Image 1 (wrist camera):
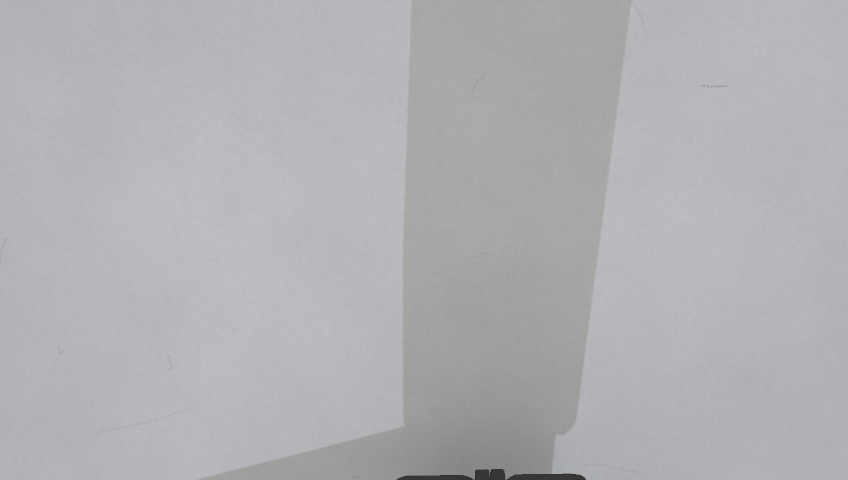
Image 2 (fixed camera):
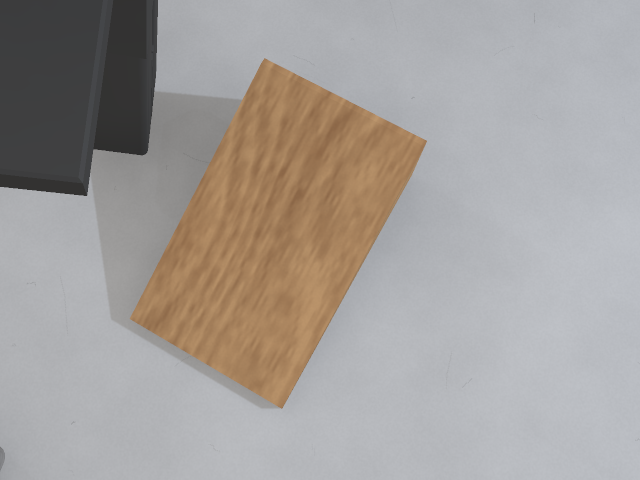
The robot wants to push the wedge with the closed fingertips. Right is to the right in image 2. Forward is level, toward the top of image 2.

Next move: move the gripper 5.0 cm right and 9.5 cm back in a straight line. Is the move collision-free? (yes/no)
no
